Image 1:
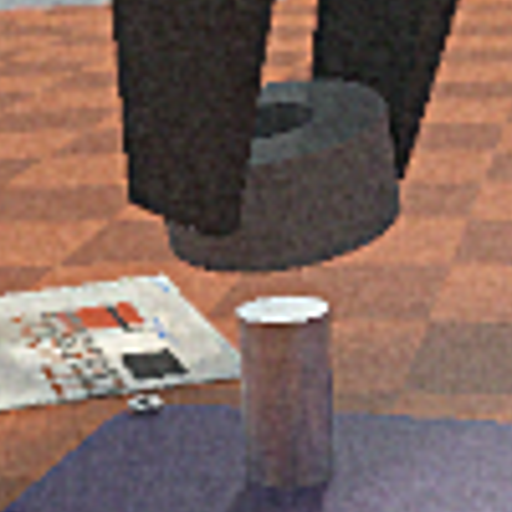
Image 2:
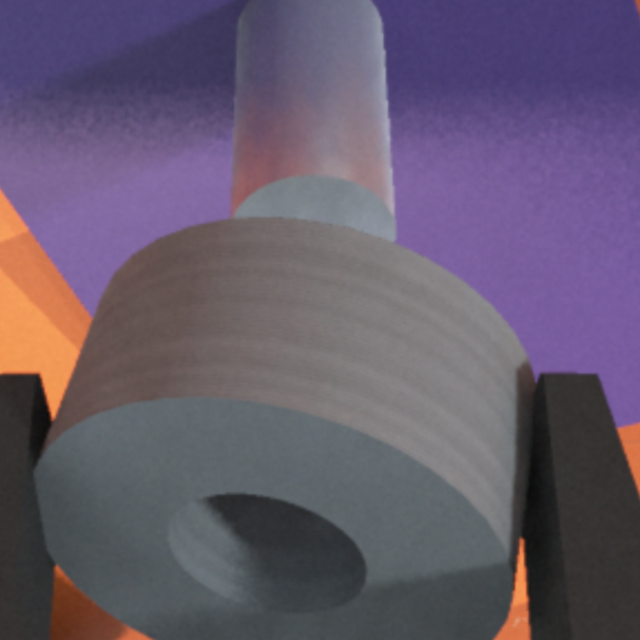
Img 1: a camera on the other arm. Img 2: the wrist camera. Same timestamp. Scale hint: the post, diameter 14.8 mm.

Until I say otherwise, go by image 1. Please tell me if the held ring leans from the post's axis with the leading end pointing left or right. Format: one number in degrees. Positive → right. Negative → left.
+7
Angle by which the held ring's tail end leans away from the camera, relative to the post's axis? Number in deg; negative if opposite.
-10
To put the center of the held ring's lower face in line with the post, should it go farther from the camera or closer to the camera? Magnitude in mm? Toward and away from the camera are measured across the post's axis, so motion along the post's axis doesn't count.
Farther, 1 mm
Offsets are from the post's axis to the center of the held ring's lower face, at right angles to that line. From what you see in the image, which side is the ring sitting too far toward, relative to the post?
The right
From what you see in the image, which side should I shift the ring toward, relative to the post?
The left
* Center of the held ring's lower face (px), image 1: [285, 223]
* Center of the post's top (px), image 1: [283, 309]
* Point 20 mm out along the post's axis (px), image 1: [276, 188]
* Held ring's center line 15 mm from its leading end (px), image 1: [268, 136]
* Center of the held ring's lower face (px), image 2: [312, 373]
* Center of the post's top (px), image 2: [312, 234]
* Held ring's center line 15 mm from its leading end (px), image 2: [273, 526]
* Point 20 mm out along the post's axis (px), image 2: [315, 416]
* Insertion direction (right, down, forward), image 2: [0.00, -0.67, 0.75]
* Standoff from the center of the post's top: 14 mm
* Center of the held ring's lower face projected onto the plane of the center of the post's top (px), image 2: [310, 246]
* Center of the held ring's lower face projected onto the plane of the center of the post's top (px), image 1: [289, 310]
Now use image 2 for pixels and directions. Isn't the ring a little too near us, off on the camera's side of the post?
No
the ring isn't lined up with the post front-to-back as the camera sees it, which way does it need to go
forward, toward the camera
